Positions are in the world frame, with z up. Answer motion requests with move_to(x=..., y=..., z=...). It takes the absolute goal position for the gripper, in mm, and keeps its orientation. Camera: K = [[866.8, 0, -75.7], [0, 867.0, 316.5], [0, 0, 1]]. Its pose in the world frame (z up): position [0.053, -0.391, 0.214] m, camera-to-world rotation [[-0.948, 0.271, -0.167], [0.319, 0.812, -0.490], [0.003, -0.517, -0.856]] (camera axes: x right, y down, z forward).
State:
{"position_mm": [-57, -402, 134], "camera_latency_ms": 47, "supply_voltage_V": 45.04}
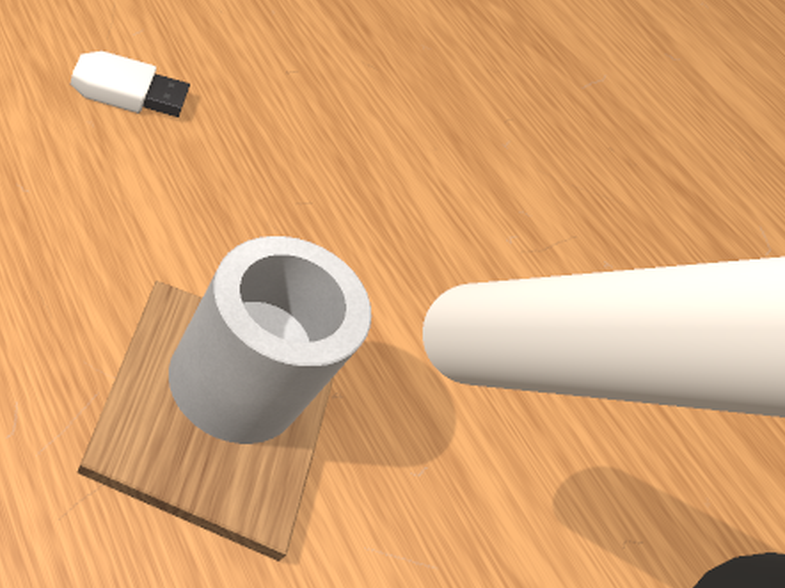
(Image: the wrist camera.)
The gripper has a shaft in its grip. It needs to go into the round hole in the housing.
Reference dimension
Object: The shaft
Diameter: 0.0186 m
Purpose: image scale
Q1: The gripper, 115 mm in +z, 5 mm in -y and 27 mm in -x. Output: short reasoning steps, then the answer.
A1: Now at [-57, -402, 134]
Move by [-27, -5, 115]
x: -57 - 27 = -84
y: -402 - 5 = -407
z: 134 + 115 = 249
So: move_to(x=-84, y=-407, z=249)
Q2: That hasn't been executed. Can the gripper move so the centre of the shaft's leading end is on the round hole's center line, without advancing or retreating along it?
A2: move_to(x=-46, y=-430, z=134)
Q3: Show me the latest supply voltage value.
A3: 45.04 V
